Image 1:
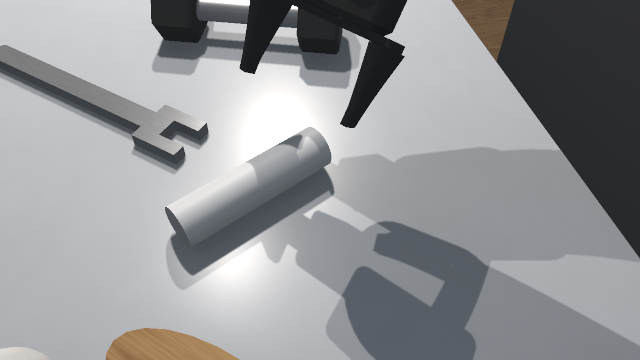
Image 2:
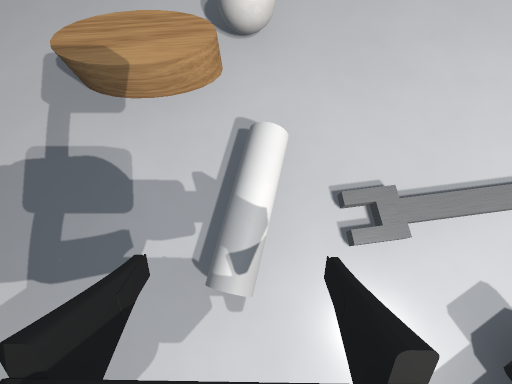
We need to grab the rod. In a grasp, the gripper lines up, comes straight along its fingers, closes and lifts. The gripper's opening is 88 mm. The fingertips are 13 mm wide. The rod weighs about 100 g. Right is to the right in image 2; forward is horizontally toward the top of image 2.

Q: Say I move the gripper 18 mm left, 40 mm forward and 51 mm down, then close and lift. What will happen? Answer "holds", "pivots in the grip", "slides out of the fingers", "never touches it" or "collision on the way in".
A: holds

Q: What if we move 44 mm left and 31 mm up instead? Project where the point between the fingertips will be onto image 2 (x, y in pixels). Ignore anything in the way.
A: (114, 264)

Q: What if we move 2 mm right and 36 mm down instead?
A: (243, 267)
